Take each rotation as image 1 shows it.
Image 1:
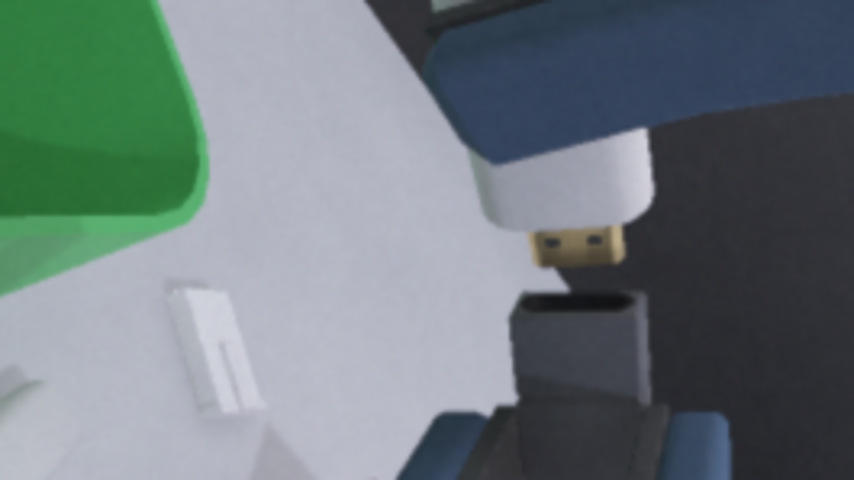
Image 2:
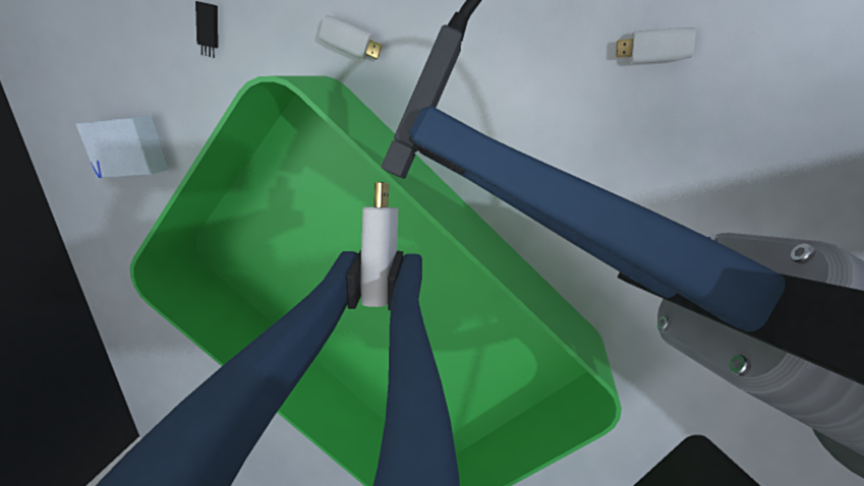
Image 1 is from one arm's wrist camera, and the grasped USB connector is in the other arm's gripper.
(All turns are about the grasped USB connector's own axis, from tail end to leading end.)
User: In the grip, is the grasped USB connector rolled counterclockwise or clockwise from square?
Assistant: counterclockwise
